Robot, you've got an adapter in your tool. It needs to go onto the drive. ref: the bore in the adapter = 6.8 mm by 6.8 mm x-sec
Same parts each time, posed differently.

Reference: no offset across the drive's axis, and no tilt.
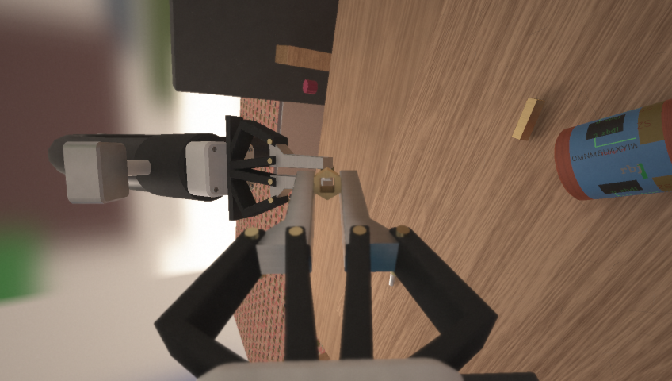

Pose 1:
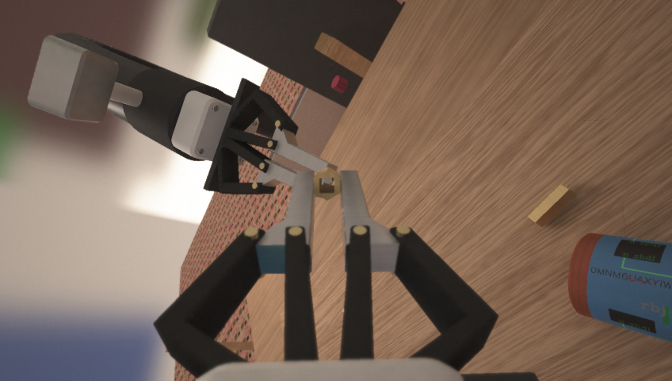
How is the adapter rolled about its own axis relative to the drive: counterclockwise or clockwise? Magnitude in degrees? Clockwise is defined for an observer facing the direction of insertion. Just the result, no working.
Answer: 21° counterclockwise
